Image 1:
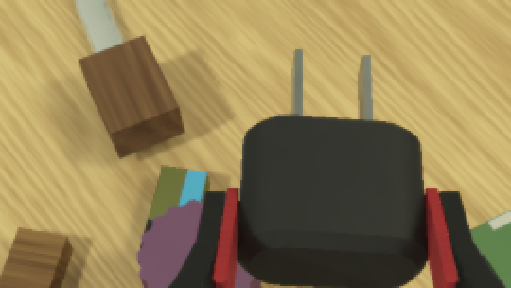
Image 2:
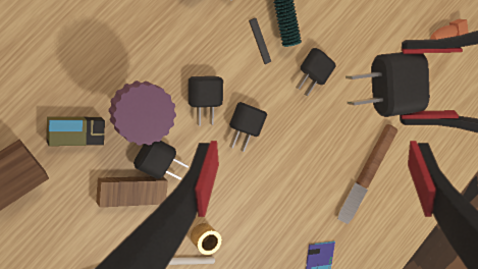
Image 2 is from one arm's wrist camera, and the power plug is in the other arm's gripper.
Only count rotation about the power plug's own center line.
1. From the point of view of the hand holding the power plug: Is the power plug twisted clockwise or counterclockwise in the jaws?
clockwise
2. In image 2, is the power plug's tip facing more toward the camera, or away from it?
toward
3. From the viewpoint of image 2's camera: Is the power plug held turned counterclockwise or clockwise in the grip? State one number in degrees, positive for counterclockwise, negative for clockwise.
7
